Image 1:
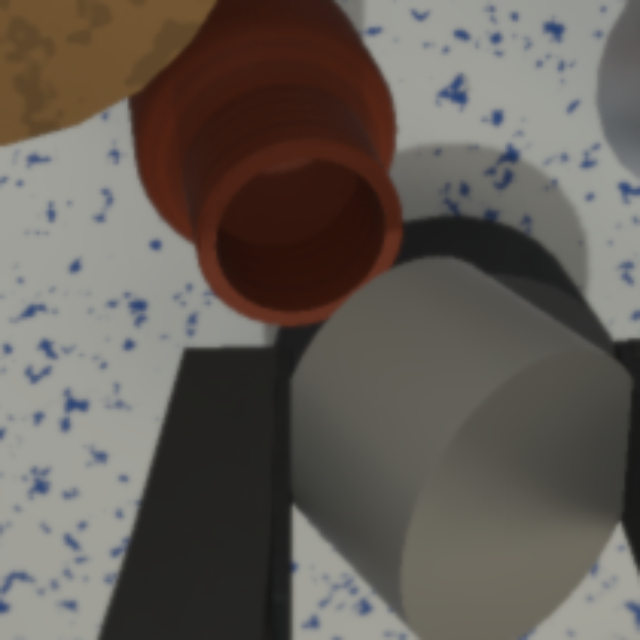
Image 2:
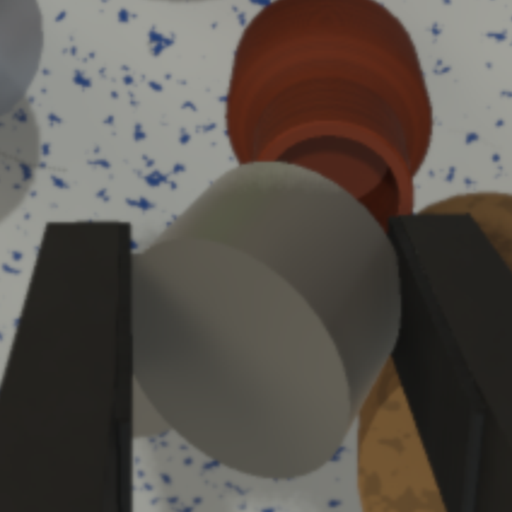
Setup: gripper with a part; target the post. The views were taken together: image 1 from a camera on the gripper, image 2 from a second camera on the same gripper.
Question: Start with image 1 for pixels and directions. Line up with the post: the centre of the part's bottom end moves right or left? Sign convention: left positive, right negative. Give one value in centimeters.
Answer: 0.3
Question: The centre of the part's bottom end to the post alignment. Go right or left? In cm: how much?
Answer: 0.3 cm left
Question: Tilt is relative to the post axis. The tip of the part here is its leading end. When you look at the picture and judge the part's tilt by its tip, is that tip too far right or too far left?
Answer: The tip is too far left.
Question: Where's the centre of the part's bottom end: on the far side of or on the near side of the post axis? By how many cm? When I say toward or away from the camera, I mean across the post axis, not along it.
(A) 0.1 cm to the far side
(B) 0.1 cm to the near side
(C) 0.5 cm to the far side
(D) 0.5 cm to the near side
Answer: C
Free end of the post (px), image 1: x=301, y=236
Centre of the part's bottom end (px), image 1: x=396, y=391
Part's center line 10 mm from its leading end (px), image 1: x=469, y=452
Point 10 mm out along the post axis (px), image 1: x=320, y=289
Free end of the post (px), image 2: x=331, y=196
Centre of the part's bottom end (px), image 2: x=295, y=266
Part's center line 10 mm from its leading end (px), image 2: x=257, y=316
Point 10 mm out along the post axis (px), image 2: x=333, y=238
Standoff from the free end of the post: 2.2 cm
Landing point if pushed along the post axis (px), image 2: x=297, y=170
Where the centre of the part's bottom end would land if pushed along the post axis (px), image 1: x=345, y=261
